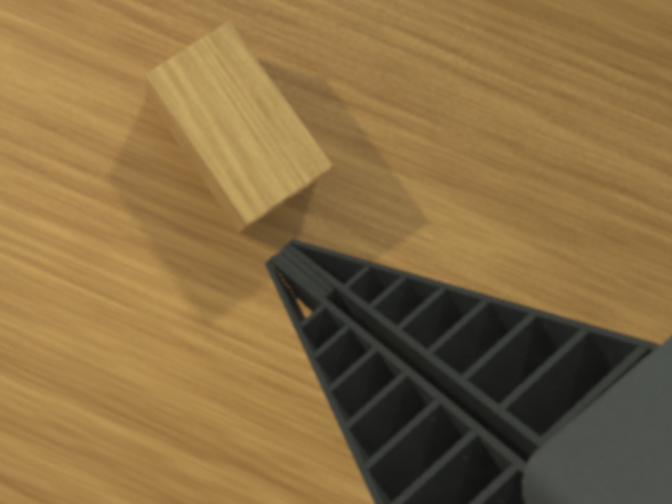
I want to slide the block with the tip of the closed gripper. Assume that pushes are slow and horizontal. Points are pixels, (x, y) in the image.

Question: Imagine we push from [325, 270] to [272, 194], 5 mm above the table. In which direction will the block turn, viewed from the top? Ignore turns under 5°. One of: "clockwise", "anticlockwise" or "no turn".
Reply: no turn
